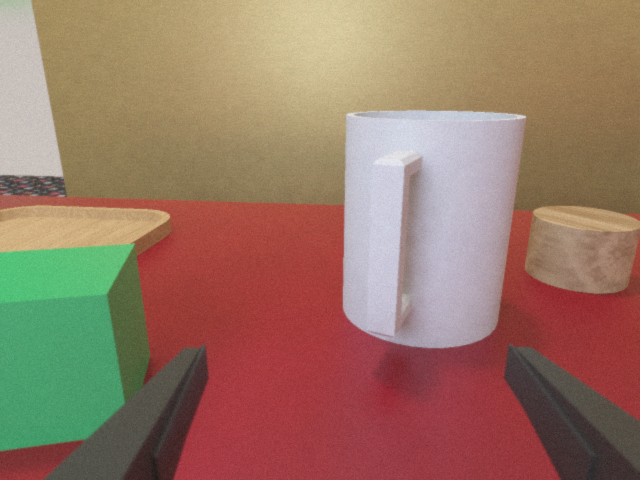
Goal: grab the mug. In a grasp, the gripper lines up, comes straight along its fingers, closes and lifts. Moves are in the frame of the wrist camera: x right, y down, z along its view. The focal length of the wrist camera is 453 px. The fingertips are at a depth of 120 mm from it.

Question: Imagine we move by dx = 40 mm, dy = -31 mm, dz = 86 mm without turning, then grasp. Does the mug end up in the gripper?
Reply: Yes
